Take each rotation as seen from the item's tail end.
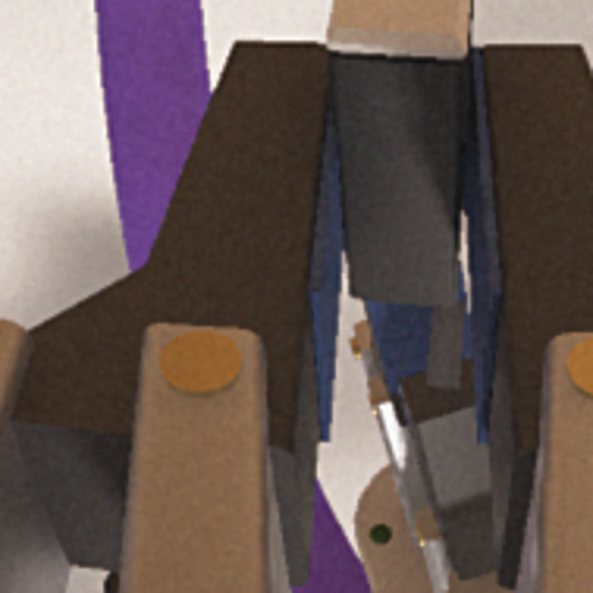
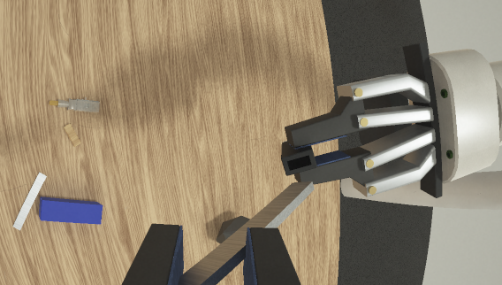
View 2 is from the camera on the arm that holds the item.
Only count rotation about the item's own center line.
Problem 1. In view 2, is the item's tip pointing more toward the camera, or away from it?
Away
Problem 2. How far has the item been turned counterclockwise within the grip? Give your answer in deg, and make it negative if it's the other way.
+27
